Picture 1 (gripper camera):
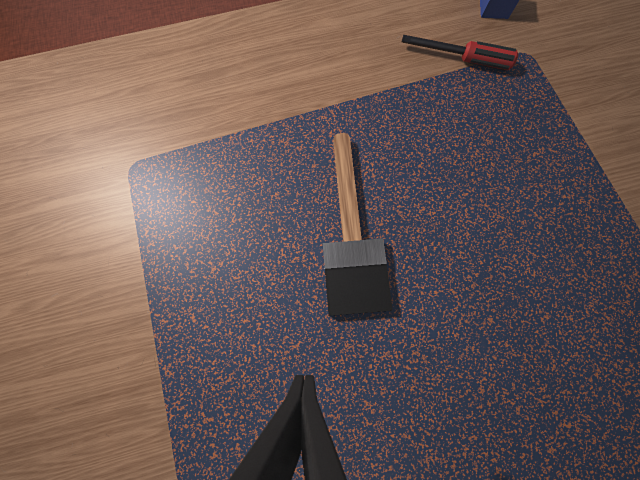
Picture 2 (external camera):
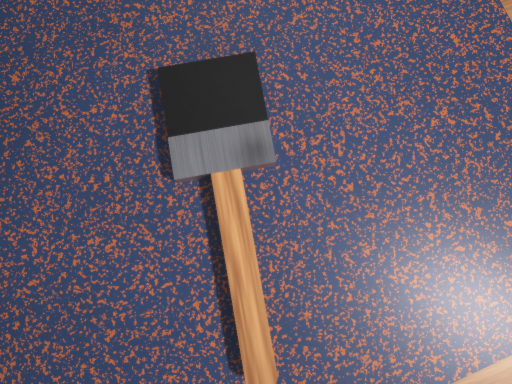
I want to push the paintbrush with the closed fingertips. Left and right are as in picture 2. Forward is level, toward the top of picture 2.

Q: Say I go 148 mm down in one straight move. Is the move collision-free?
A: Yes
